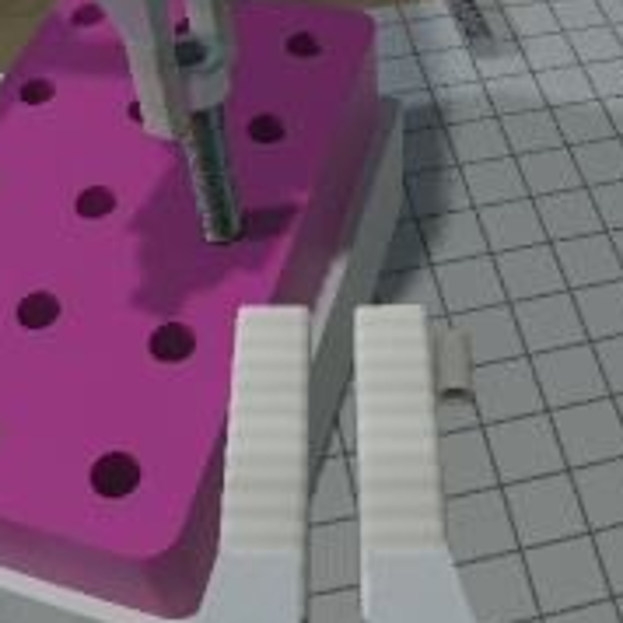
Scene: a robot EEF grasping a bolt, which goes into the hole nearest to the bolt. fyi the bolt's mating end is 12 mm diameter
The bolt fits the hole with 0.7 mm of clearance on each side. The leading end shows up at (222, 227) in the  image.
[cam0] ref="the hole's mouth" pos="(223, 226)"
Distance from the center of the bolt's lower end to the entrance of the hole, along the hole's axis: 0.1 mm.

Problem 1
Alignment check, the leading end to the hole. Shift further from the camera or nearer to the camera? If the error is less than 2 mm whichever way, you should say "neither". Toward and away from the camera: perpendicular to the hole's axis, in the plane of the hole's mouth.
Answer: neither
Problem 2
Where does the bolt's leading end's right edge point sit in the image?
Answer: (241, 224)
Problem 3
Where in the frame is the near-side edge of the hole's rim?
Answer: (226, 244)
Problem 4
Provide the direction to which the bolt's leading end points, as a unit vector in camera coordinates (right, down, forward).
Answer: [0.04, 0.66, 0.75]
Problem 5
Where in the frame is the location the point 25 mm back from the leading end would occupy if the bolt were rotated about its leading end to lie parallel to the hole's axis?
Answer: (210, 169)
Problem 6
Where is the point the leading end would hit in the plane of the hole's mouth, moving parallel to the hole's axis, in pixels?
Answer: (222, 228)
